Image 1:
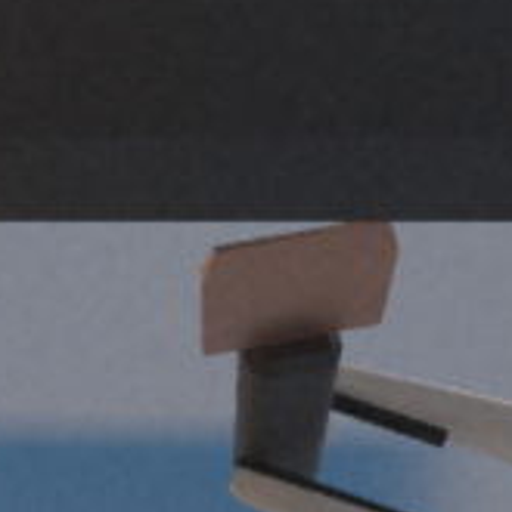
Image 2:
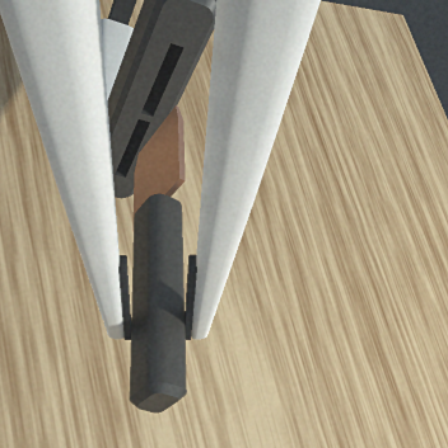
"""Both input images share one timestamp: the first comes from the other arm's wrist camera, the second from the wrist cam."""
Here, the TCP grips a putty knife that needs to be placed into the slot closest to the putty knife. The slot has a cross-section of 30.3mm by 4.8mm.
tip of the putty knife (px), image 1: (302, 233)
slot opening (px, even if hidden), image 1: (331, 144)
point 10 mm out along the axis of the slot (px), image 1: (325, 184)
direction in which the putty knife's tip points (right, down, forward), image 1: [0.00, -0.49, -0.87]
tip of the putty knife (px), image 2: (157, 131)
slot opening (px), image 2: (161, 82)
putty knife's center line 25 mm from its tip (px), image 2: (157, 185)
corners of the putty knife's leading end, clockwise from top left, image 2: (175, 105), (178, 106), (141, 154), (138, 153)
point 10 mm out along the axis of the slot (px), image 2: (161, 101)
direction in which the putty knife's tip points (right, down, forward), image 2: [0.02, -0.86, 0.51]
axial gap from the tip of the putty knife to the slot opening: 22.8 mm
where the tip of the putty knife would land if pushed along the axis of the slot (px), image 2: (157, 86)
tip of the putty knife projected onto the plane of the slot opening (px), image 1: (313, 148)
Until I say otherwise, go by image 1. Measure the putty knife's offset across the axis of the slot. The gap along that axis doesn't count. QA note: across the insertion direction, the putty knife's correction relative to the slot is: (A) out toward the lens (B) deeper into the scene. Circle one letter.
B
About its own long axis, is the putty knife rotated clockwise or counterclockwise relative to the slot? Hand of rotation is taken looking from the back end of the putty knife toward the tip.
clockwise
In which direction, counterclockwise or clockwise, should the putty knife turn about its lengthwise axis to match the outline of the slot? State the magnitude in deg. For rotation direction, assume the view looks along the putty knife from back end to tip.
11.2° counterclockwise
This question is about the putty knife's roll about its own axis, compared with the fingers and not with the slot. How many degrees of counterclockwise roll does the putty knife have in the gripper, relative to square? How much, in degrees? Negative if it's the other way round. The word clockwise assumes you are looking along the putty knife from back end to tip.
-31.6
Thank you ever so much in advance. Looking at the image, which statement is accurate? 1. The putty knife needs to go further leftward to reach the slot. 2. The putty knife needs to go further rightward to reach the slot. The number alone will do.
2
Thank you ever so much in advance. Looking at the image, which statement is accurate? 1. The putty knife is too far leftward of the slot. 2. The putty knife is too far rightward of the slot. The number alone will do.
1
